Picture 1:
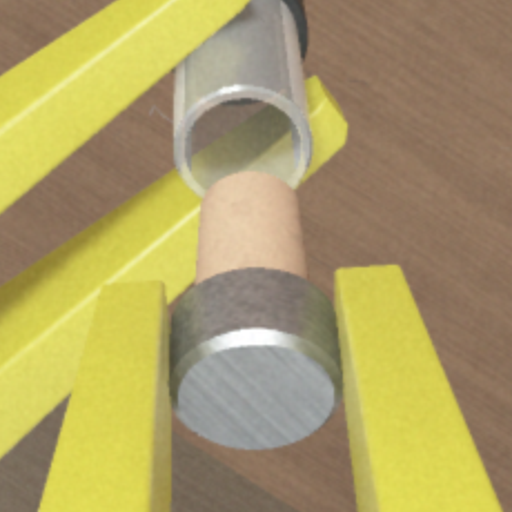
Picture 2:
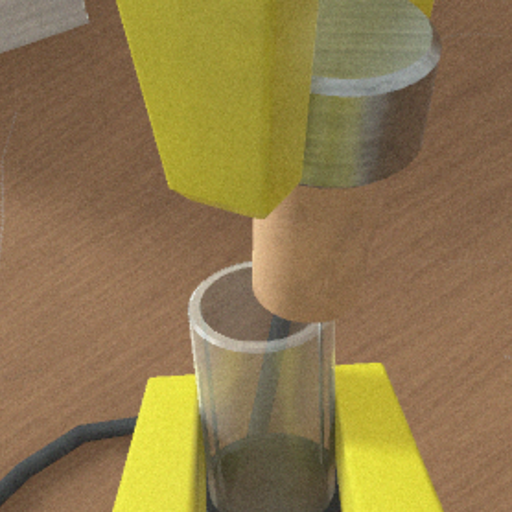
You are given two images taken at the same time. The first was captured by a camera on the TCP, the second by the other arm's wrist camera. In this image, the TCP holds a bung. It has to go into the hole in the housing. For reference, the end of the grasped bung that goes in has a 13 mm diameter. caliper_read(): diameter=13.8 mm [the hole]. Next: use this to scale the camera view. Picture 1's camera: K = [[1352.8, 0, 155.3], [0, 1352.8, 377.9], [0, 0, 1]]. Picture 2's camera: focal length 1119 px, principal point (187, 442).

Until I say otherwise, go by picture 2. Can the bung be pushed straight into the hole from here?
No. Tilt the bung's rear end 6° left and 5° away from the camera, pivoting on its tip. Shift the bung 5.1 mm left and 2.7 mm away from the camera. Then push it straight in.
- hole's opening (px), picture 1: (243, 151)
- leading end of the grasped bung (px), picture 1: (249, 211)
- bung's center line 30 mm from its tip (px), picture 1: (255, 397)
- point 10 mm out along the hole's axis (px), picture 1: (245, 195)
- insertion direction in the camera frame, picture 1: [0.02, -0.62, 0.78]
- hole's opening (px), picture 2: (260, 302)
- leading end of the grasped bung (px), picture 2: (306, 284)
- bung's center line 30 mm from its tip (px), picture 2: (338, 29)
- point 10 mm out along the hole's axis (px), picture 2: (256, 228)
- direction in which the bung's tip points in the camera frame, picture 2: [-0.01, 0.64, 0.77]
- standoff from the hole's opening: 4.2 mm
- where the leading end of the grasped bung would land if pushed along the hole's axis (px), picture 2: (307, 315)
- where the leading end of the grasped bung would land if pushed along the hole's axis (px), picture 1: (248, 193)
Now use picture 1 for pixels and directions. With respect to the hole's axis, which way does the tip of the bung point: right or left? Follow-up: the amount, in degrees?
right, 1°
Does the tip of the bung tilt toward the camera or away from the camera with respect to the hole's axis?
toward
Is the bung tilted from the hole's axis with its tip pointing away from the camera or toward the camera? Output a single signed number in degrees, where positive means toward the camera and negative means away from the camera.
8
